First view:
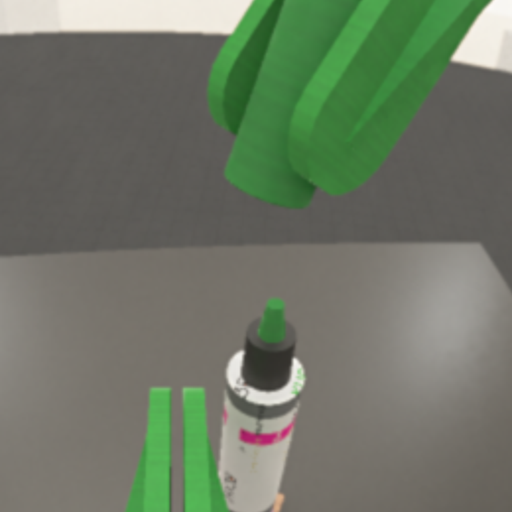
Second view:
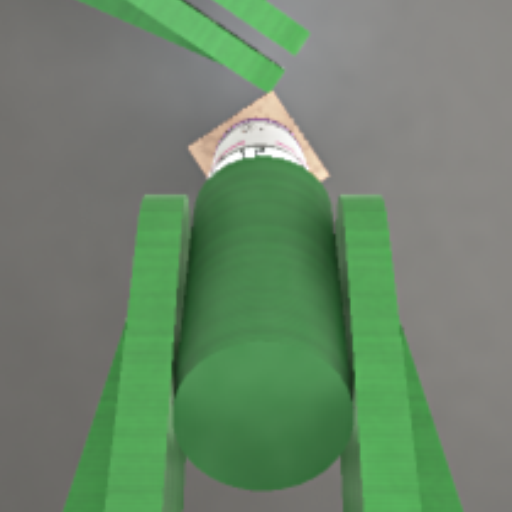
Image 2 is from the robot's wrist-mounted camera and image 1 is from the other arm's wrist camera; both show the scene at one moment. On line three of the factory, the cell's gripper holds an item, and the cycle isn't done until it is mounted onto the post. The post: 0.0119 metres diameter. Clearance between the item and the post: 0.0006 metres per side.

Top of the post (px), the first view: [275, 303]
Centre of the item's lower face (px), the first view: [266, 188]
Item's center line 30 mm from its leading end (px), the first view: [330, 20]
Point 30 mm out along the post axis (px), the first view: [292, 174]
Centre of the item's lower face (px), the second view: [263, 216]
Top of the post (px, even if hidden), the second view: [261, 228]
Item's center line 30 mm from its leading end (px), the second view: [263, 384]
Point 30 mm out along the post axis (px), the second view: [263, 270]
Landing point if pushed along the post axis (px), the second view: [261, 185]
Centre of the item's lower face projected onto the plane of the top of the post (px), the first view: [254, 314]
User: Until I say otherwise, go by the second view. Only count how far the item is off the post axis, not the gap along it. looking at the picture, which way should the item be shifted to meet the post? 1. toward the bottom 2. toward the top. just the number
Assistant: 1
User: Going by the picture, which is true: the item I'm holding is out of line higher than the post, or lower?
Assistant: higher
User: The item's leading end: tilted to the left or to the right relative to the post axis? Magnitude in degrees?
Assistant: 0°
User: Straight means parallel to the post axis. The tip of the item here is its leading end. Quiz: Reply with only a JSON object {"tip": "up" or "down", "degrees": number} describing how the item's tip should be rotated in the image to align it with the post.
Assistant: {"tip": "down", "degrees": 21}
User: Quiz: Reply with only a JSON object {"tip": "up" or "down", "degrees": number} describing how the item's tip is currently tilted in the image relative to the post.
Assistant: {"tip": "up", "degrees": 21}
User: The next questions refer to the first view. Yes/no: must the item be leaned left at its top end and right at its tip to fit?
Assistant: yes
